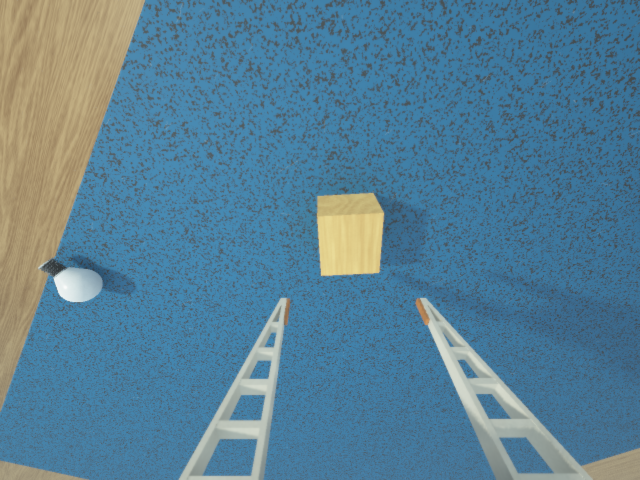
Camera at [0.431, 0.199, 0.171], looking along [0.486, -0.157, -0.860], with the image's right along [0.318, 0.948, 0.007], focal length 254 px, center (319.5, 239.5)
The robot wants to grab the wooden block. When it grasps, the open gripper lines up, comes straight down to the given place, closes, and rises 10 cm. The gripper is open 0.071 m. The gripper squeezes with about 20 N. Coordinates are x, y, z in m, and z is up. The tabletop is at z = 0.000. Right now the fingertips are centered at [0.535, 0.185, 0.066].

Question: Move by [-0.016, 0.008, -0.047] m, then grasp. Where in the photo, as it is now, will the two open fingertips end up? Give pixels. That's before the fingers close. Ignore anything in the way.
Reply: [299, 232] and [402, 232]

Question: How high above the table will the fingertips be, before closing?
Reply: 0.019 m

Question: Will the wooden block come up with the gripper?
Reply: Yes.
